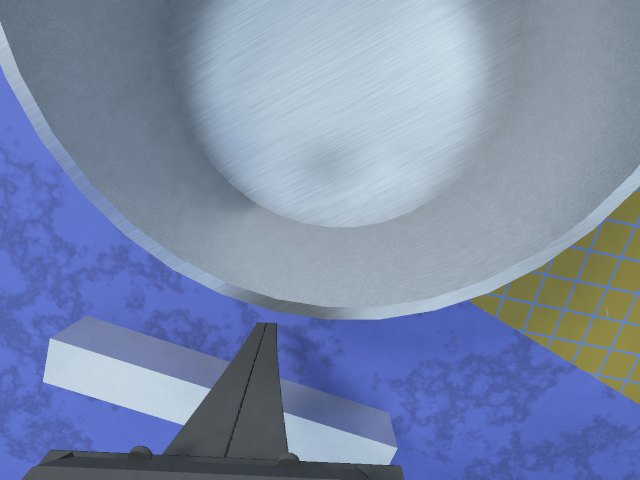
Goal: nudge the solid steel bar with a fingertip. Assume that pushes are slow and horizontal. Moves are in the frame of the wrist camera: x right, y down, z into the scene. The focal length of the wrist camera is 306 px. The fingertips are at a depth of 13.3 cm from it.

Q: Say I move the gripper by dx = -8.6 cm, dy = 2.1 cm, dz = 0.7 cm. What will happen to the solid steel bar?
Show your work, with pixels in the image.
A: The push goes from (267, 327) to (82, 368).
In the image, it goes mostly left.
The center of mass is at (229, 398). Projected to the push's height, it's at (227, 403).
The push's line passes above the center of mass.
Pushing left, above the center of mass, turns it counterclockwise.
Answer: It slides, and turns counterclockwise by about 10° (seen from above).

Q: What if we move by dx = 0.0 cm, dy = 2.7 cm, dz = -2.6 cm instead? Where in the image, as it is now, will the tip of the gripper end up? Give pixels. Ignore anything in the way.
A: (254, 424)
